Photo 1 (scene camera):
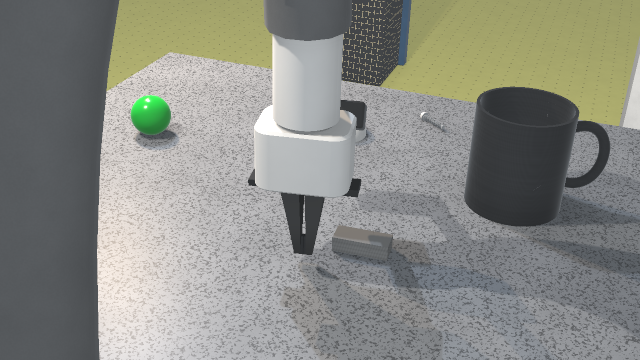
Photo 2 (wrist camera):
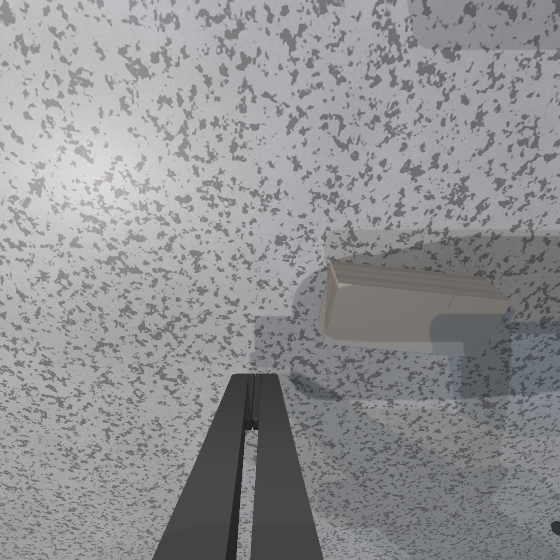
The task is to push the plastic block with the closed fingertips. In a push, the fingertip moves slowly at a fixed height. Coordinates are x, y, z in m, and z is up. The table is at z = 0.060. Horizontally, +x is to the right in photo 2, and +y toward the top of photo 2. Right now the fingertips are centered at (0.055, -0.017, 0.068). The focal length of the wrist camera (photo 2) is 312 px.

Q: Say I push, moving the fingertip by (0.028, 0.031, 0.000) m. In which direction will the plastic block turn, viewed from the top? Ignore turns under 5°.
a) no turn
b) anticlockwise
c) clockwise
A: c

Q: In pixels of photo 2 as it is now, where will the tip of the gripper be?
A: (349, 301)

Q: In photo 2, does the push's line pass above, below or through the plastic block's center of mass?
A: Above it
